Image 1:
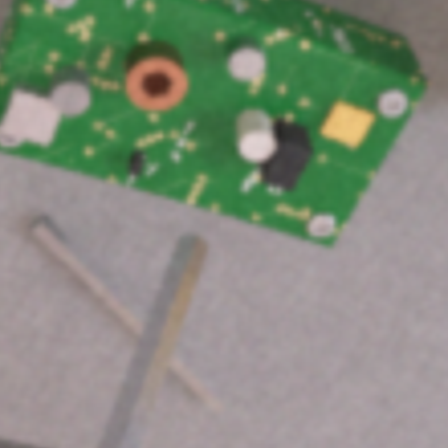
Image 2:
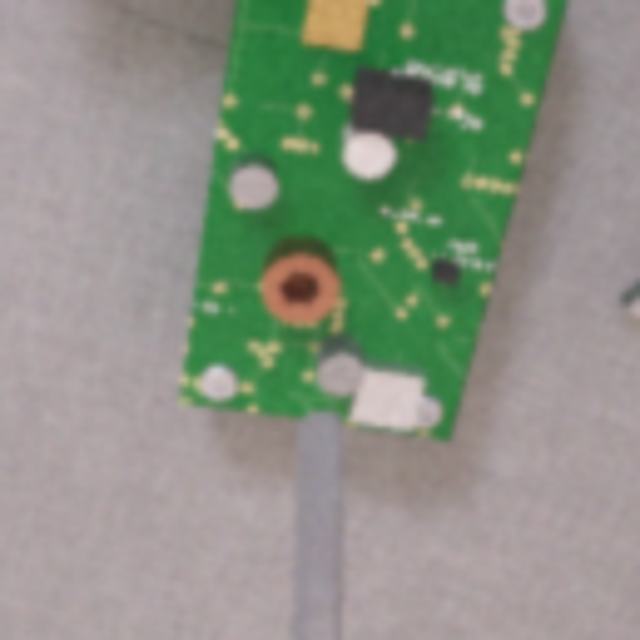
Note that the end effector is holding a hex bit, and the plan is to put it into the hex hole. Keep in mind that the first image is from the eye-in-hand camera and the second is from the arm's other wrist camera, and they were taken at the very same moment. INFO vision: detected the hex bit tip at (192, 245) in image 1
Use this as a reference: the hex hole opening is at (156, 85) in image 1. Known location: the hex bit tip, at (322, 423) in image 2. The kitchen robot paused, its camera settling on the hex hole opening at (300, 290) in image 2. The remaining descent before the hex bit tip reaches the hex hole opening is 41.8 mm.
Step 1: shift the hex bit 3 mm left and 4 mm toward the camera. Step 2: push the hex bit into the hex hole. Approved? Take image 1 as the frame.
Not yet. Tilt the hex bit's back end 15° right and 6° away from the camera, pivoting on its tip. Then make that move, and push it straight in.
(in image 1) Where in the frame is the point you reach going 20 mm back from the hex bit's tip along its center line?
(163, 324)
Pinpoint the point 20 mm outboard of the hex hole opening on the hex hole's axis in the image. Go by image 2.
(299, 359)
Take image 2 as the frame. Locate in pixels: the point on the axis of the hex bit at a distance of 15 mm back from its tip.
(319, 528)
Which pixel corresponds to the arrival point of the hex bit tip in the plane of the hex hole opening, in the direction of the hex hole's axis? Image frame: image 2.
(319, 265)
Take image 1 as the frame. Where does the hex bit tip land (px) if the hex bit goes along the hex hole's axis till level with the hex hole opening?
(174, 101)
